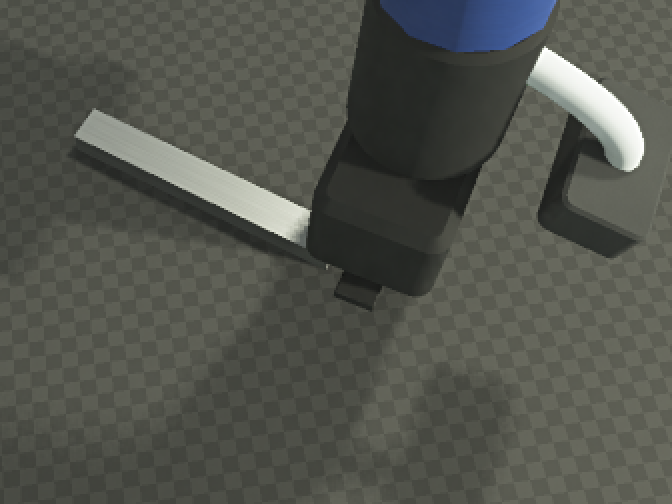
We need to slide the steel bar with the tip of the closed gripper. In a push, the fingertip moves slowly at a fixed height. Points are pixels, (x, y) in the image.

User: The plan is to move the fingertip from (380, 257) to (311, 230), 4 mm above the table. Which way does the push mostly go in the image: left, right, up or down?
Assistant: left

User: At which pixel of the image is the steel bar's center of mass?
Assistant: (206, 187)

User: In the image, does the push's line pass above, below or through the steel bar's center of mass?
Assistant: Through it

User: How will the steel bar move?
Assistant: It slides along with almost no turn.
